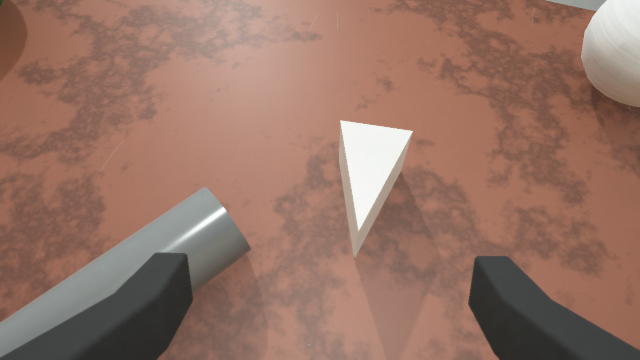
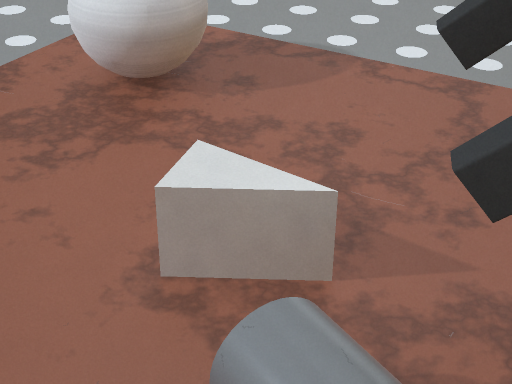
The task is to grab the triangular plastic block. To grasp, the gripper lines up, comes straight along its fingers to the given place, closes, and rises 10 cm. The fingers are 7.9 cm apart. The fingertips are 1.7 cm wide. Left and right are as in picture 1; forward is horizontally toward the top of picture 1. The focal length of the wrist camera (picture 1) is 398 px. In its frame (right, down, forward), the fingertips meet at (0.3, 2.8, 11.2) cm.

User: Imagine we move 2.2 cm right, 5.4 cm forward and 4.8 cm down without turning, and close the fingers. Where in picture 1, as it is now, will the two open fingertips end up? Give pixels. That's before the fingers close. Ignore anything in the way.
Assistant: (288, 192) and (464, 193)

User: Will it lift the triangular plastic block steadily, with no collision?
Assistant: Yes.

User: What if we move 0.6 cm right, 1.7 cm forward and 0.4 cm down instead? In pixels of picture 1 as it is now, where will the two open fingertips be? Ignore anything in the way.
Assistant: (222, 228) and (475, 231)

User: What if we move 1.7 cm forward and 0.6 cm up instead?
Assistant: (193, 215) and (466, 218)

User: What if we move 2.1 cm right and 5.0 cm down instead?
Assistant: (282, 315) and (486, 318)
